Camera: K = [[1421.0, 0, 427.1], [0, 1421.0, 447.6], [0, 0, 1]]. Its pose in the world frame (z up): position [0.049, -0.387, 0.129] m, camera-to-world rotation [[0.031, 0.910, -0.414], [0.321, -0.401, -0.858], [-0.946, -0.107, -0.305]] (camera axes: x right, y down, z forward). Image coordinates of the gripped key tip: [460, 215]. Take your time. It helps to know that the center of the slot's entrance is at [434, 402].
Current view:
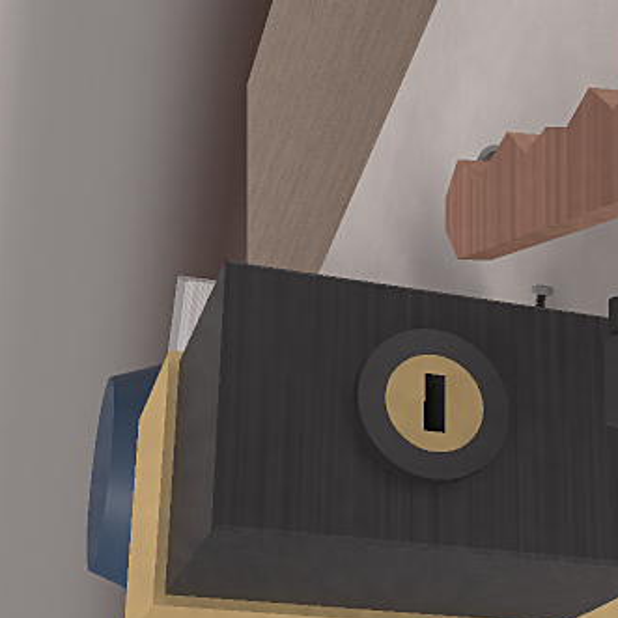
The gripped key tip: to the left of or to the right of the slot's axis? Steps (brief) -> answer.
Leading end at [460, 215], slot at [434, 402]
Gap along the axis ≈ 72.8 mm
Pushed straight in, it lands at [265, 473]
Its miss has a component of 168.1 px to the left
Scale that way ≈ 7.31 px/mm
Offset = 168.1 / 7.31 = 23.0 mm
So: Left
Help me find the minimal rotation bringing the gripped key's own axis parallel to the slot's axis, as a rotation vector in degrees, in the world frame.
[1, 0, 18]
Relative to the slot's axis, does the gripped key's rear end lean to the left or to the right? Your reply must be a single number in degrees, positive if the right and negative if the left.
1
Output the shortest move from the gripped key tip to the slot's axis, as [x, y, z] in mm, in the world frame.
[-12.6, 1.2, -23.0]
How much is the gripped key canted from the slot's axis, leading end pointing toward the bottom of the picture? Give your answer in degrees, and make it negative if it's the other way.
-18
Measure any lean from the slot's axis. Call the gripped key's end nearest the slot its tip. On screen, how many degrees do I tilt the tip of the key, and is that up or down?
18°, down
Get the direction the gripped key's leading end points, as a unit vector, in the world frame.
[-0.40, -0.92, 0.02]
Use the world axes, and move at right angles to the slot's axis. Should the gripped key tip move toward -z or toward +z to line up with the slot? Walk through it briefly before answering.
Move to the right ≈ 23.0 mm, along [0.00, 0.00, -1.00]
Move toward the bottom of the picture ≈ -12.6 mm, along [1.00, -0.10, 0.00]
z: 23.0 × -1.0 + -12.6 × 0.0 = -23.0 mm
So: -z
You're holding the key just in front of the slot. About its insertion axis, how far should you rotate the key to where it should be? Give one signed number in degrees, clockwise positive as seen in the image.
+6°
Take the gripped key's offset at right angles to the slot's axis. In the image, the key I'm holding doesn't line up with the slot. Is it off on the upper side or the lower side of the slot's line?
lower
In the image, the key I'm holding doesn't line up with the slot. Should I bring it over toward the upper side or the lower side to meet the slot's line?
upper
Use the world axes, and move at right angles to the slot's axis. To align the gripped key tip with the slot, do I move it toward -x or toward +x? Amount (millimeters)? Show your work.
Move to the right ≈ 23.0 mm, along [0.00, 0.00, -1.00]
Move toward the bottom of the picture ≈ -12.6 mm, along [1.00, -0.10, 0.00]
x: 23.0 × 0.0 + -12.6 × 1.0 = -12.6 mm
So: 12.6 mm -x
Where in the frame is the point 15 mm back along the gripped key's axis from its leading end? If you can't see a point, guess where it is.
[533, 183]
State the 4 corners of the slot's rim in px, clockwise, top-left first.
[424, 373], [445, 375], [445, 433], [424, 430]
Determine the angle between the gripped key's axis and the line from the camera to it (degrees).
23
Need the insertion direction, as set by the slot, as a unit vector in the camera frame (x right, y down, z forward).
[-0.32, 0.31, 0.89]
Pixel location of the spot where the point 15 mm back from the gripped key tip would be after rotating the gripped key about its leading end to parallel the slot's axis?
[531, 121]
